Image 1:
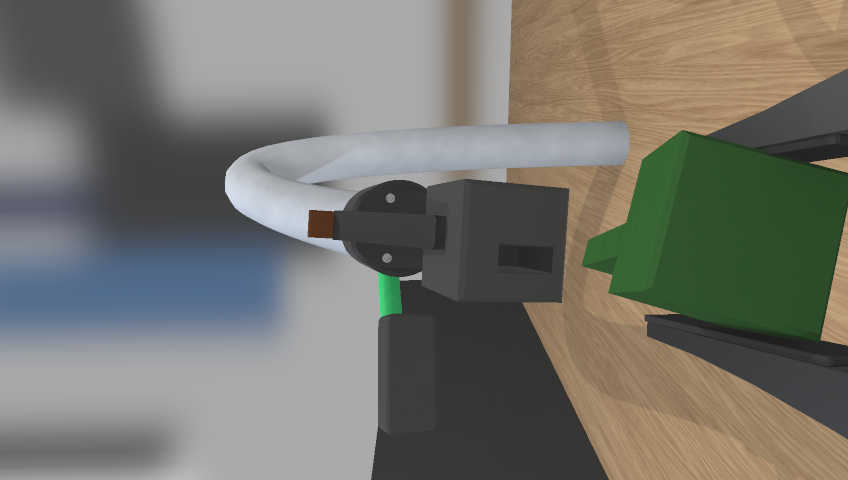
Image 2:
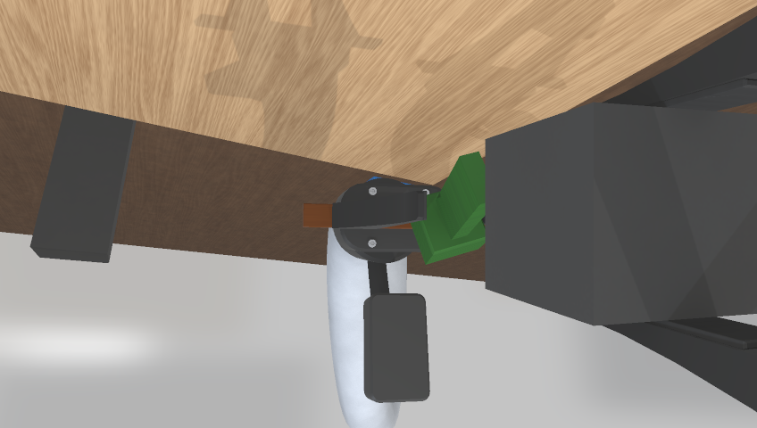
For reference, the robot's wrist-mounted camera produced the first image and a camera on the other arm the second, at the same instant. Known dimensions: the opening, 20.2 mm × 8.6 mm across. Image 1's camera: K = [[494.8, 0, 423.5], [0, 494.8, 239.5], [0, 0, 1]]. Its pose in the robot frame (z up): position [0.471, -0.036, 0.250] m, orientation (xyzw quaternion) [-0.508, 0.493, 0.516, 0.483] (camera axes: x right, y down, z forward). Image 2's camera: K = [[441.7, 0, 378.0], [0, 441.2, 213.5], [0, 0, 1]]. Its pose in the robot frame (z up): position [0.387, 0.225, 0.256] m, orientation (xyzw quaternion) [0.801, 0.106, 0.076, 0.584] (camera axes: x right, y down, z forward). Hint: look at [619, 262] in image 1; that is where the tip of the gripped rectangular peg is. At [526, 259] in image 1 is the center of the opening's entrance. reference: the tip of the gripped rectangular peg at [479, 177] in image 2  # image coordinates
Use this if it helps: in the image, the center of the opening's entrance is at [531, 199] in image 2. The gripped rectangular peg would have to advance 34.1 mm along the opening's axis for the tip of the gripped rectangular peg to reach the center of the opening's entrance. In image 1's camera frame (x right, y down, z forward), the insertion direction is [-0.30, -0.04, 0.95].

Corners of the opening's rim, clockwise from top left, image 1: [500, 244], [554, 247], [552, 273], [498, 271]
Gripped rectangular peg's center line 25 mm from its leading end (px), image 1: [658, 253]
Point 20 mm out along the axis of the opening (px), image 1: [560, 264]
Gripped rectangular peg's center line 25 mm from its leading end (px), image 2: [460, 204]
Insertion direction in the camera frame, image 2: [0.25, 0.00, -0.97]
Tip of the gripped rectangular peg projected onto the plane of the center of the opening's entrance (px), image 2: [538, 167]
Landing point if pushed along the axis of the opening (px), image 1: [550, 254]
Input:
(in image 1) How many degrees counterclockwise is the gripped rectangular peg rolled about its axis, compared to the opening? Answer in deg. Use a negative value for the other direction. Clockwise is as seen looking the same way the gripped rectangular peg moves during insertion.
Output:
-14
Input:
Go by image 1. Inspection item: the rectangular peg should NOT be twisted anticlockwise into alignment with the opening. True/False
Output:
False
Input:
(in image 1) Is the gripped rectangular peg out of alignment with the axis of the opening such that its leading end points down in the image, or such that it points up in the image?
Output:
Down
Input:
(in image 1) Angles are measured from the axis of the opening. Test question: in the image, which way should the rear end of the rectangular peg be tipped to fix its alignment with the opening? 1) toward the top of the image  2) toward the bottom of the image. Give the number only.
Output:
2
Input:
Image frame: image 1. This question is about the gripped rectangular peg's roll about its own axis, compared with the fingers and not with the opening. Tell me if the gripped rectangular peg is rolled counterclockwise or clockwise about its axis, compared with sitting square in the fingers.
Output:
Clockwise
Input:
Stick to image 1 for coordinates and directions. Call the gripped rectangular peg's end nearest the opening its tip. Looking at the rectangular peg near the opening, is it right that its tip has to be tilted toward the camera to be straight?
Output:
Yes
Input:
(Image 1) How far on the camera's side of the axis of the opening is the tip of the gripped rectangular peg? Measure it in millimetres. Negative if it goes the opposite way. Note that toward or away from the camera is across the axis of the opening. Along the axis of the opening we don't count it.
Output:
-9
